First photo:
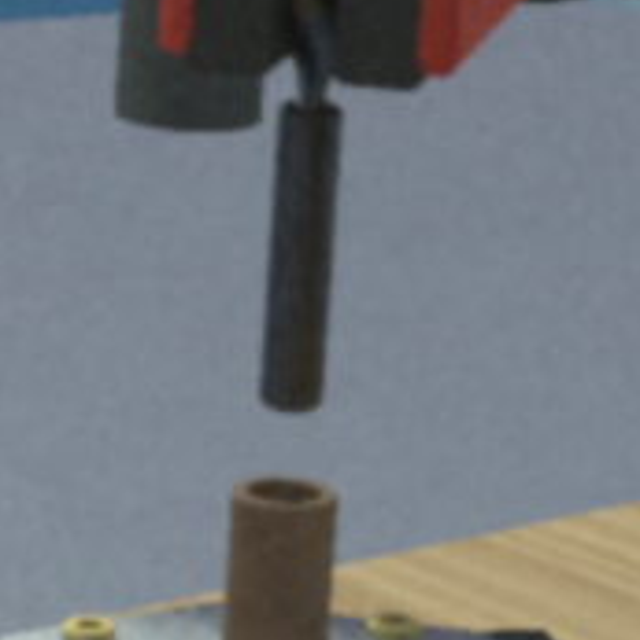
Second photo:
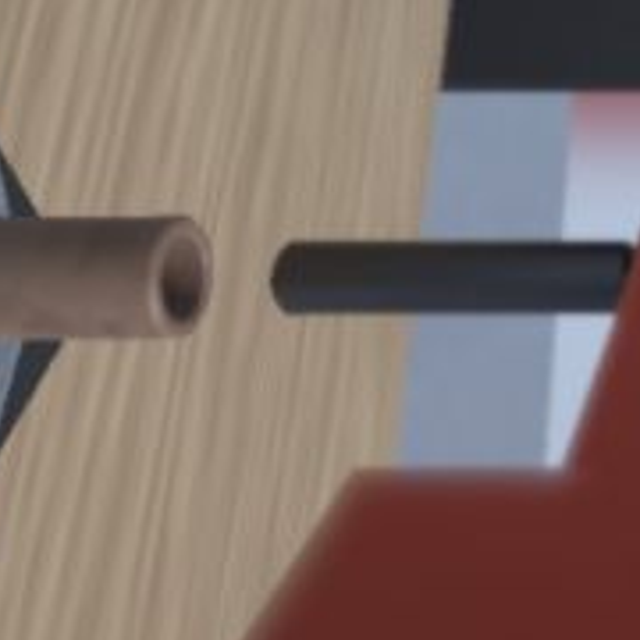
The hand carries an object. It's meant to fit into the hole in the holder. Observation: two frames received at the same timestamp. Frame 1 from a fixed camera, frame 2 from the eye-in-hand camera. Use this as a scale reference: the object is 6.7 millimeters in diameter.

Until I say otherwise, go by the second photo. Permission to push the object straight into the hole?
Yes. It's lined up and straight, so slide it straight in.
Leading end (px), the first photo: (290, 406)
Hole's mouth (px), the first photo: (284, 490)
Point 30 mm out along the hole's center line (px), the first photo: (303, 207)
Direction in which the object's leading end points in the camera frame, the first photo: [-0.06, 0.98, 0.20]
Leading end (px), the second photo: (284, 277)
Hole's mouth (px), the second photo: (185, 277)
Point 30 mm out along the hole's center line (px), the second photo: (516, 277)
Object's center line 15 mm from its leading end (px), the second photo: (449, 277)
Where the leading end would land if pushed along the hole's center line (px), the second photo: (184, 277)
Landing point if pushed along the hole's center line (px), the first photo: (285, 490)
